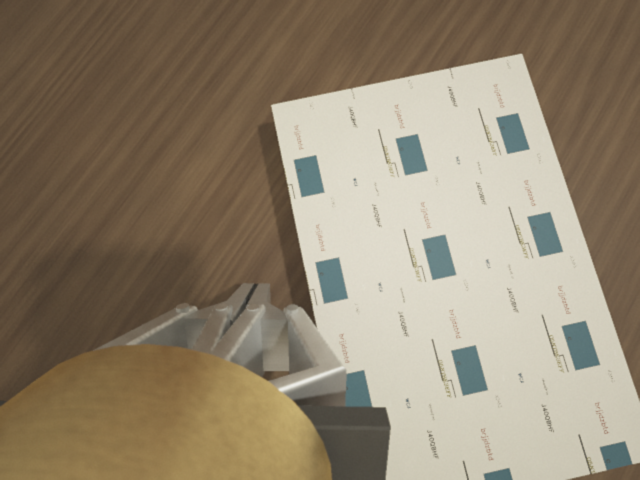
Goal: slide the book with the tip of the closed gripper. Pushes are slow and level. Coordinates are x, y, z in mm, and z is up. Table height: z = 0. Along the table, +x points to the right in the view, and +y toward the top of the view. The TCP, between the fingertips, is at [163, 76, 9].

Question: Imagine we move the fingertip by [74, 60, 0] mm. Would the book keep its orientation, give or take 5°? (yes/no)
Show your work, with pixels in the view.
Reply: The push goes from [257, 304] to [401, 188].
In the view, it goes mostly right.
The center of mass is at [438, 267].
The push's line passes above the center of mass.
Pushing right, above the center of mass, turns it clockwise.
Answer: no
